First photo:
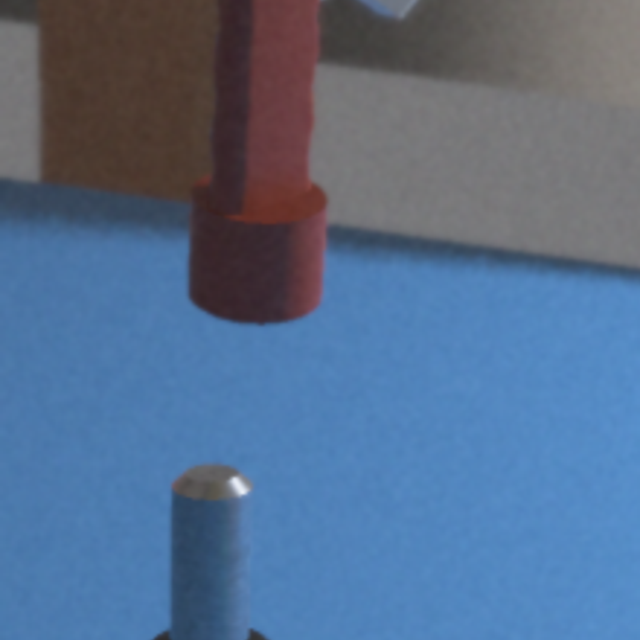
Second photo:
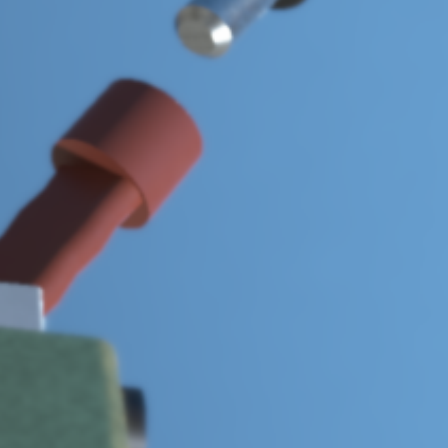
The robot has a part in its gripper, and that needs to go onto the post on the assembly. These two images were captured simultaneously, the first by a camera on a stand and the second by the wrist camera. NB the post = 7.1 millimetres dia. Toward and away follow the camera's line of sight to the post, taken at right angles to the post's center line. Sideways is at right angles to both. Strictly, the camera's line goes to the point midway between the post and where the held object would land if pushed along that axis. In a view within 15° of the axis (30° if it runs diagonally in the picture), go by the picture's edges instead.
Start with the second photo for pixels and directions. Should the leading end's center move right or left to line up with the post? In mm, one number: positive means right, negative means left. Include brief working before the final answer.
Leading end at (154, 120), post at (196, 37)
Gap along the axis ≈ 16.2 mm
Pushed straight on, it lands at (228, 44)
Its miss has a component of 27.5 px right
Scale that way ≈ 9.1 px/mm
Offset = 27.5 / 9.1 = 3.0 mm
=> -3.0

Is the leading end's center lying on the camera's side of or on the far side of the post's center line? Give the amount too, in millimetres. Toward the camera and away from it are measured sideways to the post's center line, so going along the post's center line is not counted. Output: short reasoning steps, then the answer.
The second photo: leading end at (154, 120), post at (196, 37)
The first photo: leading end at (254, 296), post at (212, 472)
Let g be the gap along the axis, d the offset away from the second photo's camera, and s the offset to the right in the second photo
s ≈ 3.0 mm
In the second photo it looks 9.2 mm out along the axis: 0.68 g + 0.73 d - 0.01 s = 9.2
In the first photo it looks 15.8 mm out along the axis: 0.93 g - 0.35 d - 0.06 s = 15.8
Solving: g = 16.2 mm, d = -2.5 mm
=> Camera's side, 2.5 mm

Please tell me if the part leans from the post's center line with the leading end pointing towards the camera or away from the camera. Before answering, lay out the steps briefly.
If it were straight, the part would be seen about 48° from end-on
It's seen about 57° from end-on
Its back end leans 57 - 48 = 9° away from the camera, so its leading end points towards the camera
=> Towards
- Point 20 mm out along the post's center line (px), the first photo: (215, 260)
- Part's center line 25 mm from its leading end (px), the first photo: (267, 34)
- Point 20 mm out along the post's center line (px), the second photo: (101, 130)
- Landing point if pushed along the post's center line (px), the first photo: (251, 465)
